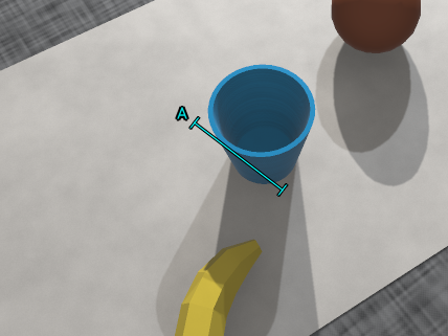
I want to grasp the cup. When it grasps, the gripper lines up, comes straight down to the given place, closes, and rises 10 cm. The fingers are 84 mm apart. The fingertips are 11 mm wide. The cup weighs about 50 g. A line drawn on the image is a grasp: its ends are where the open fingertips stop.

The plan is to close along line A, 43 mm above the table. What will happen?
It slips out as the fingers close.
